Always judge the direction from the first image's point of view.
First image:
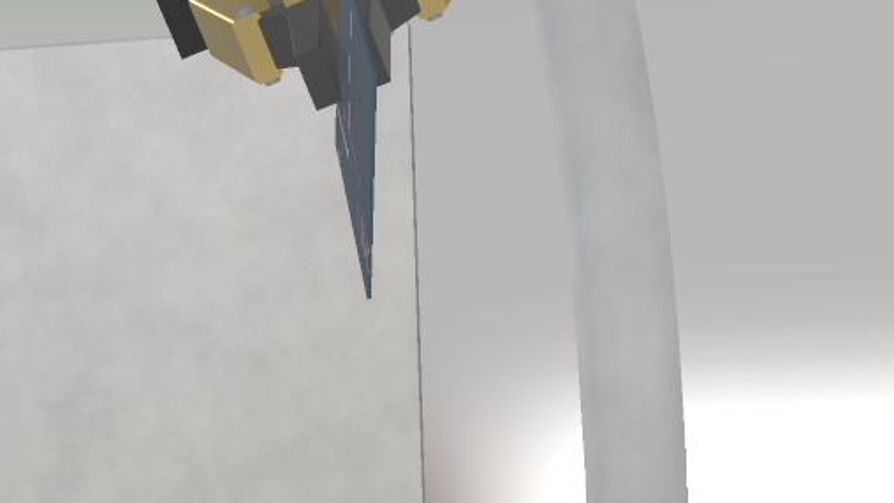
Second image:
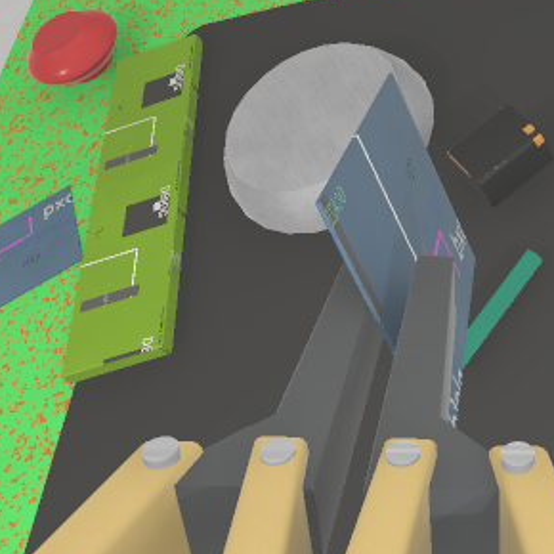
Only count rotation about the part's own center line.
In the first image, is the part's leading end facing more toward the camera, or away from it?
Toward
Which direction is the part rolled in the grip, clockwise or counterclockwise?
Clockwise
